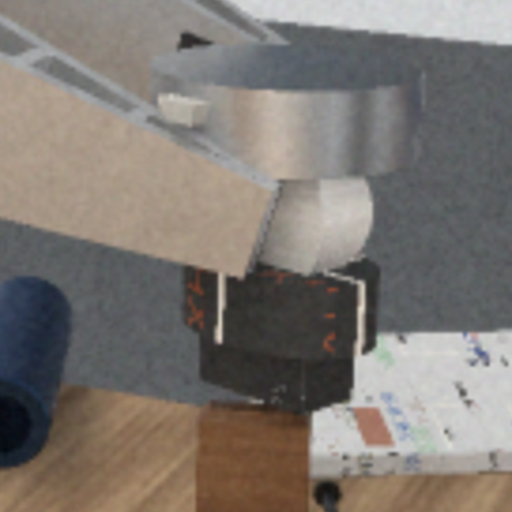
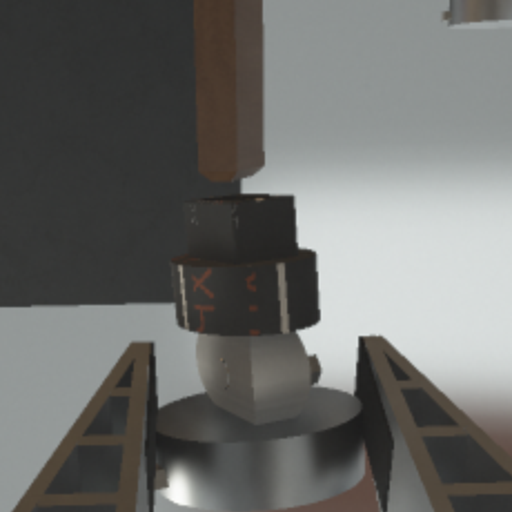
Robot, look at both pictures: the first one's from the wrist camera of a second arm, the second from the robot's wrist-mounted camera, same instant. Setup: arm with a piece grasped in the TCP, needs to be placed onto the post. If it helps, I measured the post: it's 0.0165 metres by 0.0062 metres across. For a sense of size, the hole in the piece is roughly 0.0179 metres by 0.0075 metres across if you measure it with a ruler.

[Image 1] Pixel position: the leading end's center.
[274, 389]

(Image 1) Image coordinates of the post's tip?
[255, 407]

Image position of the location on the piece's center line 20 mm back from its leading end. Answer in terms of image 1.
[279, 258]

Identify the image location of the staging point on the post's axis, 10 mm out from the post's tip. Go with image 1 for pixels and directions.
[257, 344]

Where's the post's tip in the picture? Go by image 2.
[232, 178]

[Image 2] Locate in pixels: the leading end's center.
[236, 197]

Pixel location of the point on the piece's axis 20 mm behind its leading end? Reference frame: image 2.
[246, 319]

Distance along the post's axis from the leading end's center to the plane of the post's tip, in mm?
3.1 mm

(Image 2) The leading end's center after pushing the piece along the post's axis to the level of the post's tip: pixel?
[236, 177]

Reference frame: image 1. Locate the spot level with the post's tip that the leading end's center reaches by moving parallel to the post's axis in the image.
[274, 409]

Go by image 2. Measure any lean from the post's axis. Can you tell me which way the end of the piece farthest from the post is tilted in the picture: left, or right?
Right

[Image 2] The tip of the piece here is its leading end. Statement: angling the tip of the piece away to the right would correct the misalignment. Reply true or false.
true

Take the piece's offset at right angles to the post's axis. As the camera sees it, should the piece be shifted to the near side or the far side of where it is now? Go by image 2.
the near side

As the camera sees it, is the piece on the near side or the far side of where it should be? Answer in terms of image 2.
the far side

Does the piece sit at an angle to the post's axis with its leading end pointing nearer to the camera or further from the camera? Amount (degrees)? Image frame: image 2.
further, 1°

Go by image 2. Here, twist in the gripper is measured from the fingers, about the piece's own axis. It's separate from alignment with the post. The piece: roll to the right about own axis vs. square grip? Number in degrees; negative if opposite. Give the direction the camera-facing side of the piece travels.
21

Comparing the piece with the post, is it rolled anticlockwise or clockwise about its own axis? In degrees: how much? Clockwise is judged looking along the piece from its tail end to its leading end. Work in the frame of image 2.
clockwise, 39°

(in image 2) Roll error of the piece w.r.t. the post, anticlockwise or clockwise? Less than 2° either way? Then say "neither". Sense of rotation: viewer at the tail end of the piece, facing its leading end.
clockwise

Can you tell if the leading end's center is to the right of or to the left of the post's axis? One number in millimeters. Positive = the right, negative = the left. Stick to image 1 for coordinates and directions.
2.8

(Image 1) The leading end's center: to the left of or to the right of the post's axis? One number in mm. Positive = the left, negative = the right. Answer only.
-2.8
